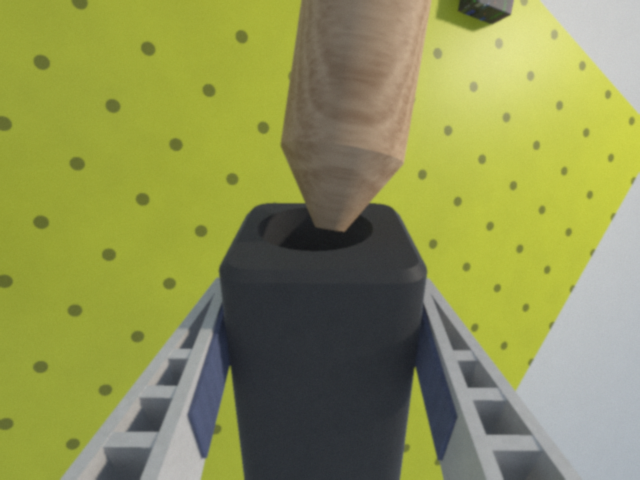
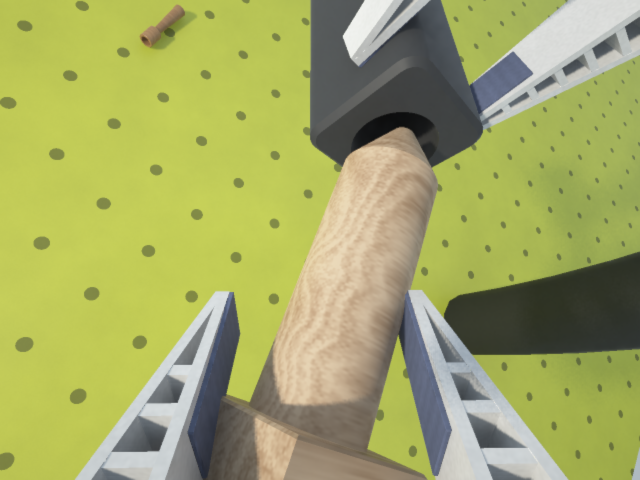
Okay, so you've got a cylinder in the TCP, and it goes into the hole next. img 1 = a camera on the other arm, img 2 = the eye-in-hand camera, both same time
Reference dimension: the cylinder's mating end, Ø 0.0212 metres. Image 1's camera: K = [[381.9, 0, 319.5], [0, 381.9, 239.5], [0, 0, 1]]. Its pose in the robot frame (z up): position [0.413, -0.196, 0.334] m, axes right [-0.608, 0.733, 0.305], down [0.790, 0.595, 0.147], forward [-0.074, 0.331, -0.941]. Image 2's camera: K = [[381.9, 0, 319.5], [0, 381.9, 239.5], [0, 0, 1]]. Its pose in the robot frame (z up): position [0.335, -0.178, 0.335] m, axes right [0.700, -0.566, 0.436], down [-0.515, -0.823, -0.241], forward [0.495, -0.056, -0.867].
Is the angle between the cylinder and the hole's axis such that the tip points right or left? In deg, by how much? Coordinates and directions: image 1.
9° left
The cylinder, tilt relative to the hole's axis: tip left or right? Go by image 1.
Left
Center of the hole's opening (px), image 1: [315, 226]
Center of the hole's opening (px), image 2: [394, 146]
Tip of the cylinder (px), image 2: [403, 135]
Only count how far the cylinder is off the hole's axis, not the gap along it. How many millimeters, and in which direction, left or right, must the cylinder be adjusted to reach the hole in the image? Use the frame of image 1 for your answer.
3 mm, left
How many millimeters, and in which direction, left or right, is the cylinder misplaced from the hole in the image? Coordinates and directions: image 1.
3 mm, right
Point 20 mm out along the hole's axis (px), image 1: [314, 113]
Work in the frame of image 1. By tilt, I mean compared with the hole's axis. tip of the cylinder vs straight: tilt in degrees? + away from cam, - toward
-20°
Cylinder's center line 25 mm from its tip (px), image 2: [373, 226]
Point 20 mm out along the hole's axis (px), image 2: [404, 213]
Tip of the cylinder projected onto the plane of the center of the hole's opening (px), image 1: [329, 235]
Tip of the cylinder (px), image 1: [330, 228]
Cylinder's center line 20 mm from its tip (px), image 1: [348, 112]
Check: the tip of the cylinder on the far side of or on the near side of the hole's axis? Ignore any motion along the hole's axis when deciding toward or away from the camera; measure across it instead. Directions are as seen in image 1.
Near side
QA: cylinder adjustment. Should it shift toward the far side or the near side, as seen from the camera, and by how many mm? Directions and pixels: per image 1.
Far side, 4 mm
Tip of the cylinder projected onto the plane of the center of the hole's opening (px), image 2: [403, 131]
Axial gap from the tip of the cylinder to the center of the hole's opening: 1 mm
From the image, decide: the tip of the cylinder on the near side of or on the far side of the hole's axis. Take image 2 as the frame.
Near side
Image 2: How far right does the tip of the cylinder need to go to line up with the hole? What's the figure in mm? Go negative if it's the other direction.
-3
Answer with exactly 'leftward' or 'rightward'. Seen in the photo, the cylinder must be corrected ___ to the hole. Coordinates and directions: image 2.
leftward
